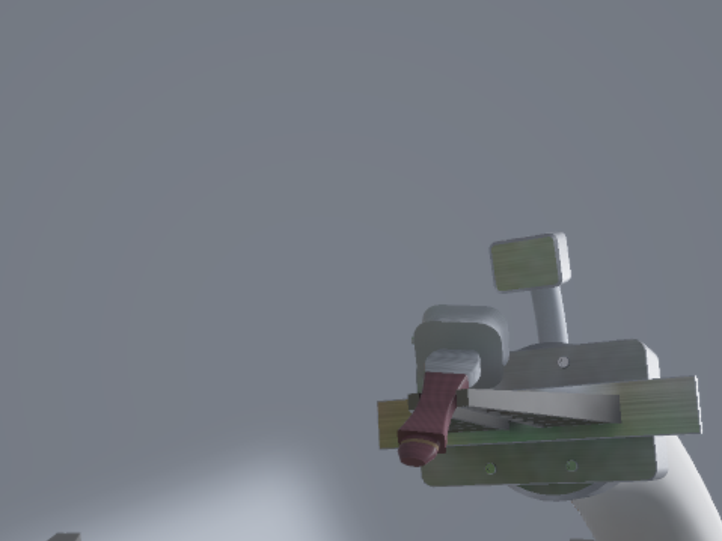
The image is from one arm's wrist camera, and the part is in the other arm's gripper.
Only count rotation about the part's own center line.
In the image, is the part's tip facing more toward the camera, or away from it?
Toward
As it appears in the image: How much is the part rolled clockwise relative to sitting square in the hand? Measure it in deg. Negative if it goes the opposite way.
11
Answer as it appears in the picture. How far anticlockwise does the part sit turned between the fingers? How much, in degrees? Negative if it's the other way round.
-11
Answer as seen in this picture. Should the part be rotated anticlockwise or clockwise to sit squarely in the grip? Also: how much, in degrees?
11° anticlockwise
